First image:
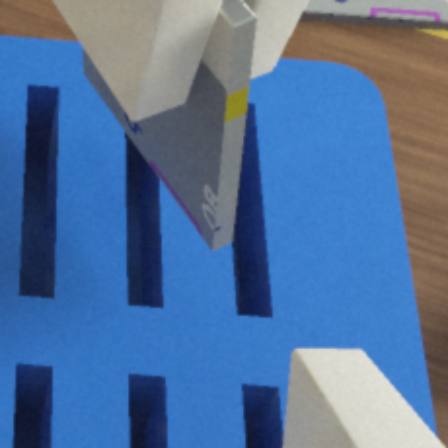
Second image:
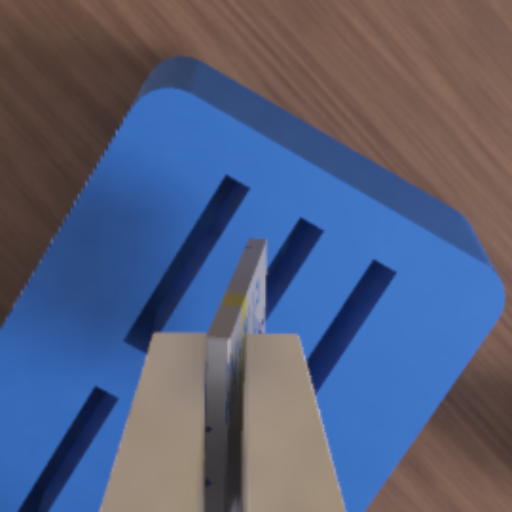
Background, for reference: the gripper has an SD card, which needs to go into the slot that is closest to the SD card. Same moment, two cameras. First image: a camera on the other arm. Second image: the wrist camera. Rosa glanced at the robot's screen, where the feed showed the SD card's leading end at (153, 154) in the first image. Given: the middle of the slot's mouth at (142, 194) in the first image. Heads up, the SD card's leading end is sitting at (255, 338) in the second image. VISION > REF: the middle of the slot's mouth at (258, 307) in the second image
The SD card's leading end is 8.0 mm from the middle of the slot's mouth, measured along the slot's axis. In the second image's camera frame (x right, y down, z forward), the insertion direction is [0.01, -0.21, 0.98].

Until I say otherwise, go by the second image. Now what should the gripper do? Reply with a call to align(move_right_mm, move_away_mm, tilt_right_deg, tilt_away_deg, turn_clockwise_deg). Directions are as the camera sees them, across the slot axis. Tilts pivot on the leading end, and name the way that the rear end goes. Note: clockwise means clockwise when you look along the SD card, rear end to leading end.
align(0.4, -0.3, 6, 5, 30)
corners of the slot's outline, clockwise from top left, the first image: (124, 92), (156, 95), (163, 308), (127, 305)
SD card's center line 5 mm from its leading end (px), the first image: (154, 123)
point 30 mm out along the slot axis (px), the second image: (256, 439)
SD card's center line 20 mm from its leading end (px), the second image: (232, 412)
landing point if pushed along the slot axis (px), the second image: (255, 309)
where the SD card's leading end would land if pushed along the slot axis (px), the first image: (141, 198)
